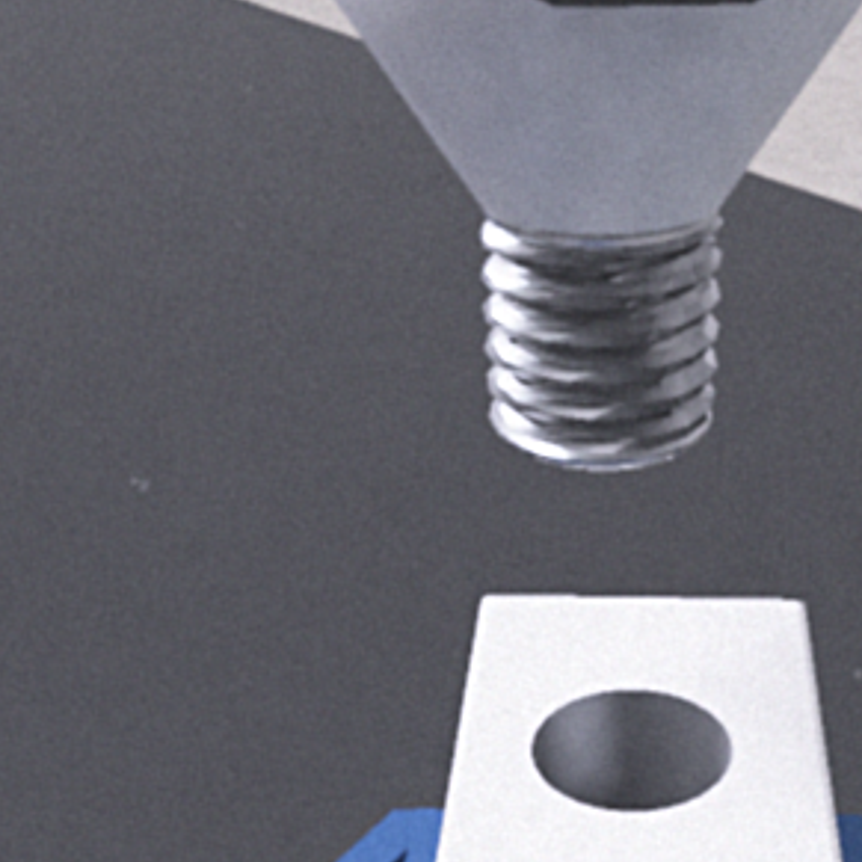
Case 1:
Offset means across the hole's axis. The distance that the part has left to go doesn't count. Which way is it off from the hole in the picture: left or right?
Left
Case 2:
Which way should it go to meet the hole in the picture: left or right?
Right
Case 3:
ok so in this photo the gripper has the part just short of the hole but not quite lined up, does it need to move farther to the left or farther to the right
farther to the right
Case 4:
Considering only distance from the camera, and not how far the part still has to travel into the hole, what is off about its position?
It is too far from the camera
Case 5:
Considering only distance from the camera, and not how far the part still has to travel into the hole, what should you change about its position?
Move it closer to the camera
